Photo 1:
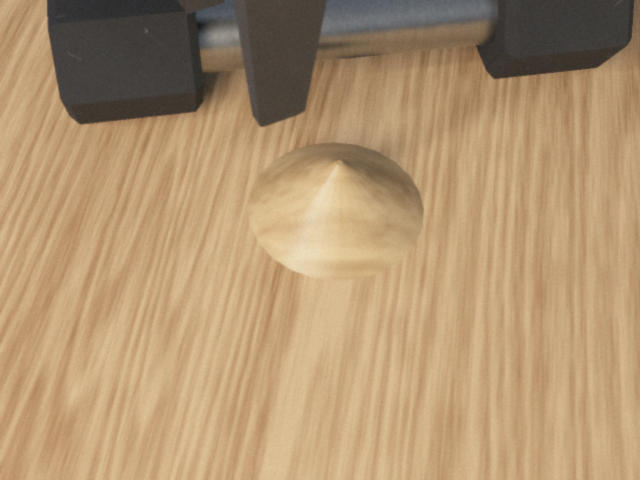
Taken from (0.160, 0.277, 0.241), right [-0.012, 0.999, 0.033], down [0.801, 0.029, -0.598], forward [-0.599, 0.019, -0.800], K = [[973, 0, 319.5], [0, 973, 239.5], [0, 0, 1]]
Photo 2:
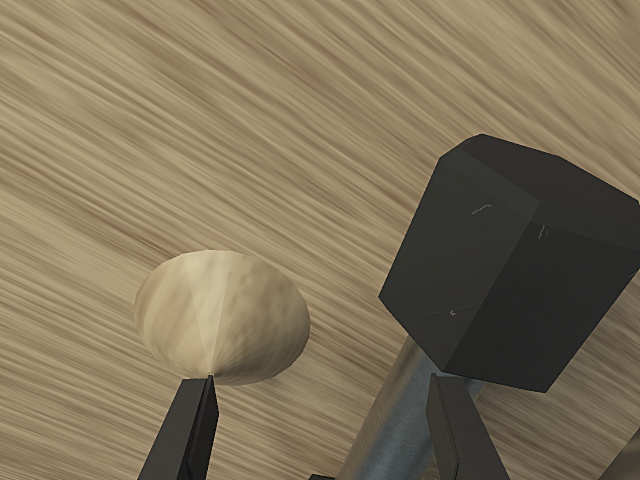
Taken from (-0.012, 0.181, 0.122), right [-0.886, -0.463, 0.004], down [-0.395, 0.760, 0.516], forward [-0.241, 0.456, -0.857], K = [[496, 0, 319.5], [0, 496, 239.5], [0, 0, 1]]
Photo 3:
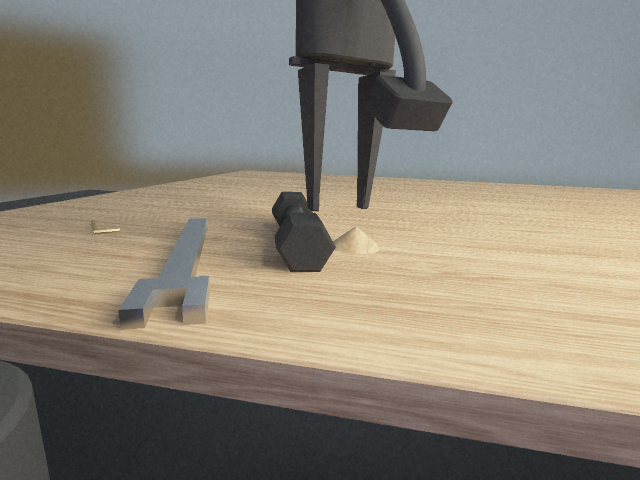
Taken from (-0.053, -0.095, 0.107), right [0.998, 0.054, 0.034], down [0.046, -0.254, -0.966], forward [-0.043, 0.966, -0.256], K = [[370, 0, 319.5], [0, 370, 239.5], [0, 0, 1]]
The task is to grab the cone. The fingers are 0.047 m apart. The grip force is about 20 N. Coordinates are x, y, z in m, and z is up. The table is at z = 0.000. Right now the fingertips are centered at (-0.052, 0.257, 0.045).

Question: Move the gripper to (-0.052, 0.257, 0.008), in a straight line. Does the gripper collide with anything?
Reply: Yes.
